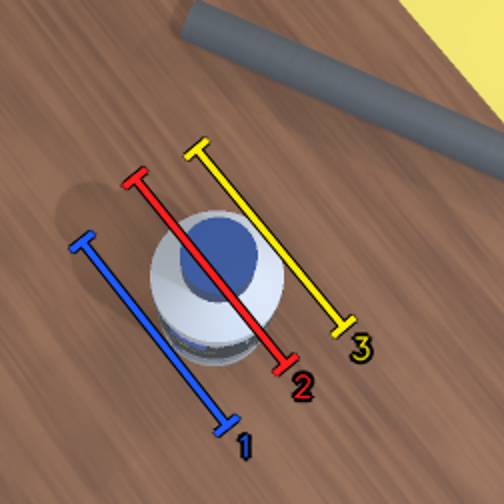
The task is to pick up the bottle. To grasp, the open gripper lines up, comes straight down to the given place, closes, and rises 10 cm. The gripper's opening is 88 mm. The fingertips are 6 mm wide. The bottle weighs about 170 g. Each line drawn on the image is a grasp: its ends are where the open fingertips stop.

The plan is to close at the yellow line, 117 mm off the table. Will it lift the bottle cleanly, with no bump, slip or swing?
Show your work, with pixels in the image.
Open fingertips: (196, 149) and (343, 326)
Way in: clear.
Between the pads: nothing. They close 5 mm to the side of it.
Answer: No
